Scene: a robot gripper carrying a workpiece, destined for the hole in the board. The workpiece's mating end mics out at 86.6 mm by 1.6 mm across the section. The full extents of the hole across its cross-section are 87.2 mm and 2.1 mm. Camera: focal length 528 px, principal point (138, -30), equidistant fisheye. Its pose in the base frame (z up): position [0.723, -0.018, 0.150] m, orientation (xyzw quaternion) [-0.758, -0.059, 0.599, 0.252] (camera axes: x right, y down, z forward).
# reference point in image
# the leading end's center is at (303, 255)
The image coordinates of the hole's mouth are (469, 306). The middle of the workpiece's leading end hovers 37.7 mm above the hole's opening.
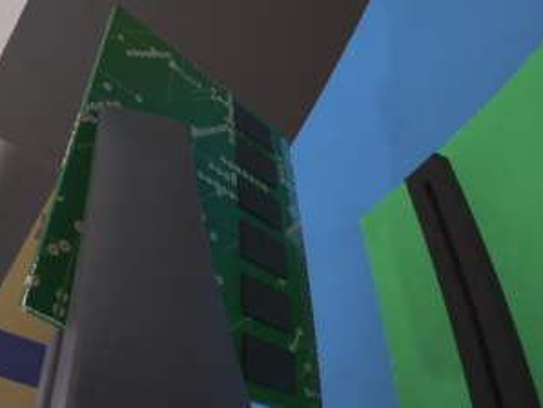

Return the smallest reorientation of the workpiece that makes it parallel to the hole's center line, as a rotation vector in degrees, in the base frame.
[11, -6, 0]
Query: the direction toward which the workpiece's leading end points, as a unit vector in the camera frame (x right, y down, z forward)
[0.75, 0.63, 0.19]
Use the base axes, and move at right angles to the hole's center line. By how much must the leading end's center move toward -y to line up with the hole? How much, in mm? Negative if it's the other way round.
+0.8
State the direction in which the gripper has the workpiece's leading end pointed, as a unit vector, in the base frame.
[-0.11, -0.19, -0.98]
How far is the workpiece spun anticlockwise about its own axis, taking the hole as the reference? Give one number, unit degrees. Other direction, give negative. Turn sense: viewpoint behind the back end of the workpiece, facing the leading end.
+2
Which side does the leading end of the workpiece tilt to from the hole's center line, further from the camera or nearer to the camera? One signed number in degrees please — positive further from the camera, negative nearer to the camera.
+7
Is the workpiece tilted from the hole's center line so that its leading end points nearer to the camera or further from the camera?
further
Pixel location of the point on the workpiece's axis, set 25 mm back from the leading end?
(234, 213)
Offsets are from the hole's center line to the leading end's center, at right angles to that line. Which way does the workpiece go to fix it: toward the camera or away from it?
Toward the camera, 26.3 mm.
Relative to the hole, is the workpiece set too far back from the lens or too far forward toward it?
Too far back from the lens, 26.3 mm.
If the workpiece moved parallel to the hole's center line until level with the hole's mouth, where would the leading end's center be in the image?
(400, 279)
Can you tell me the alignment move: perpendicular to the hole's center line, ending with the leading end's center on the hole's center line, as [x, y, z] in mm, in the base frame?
[26.6, -0.8, 0.0]
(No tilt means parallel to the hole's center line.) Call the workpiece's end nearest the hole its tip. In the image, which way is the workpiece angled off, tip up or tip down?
Tip down
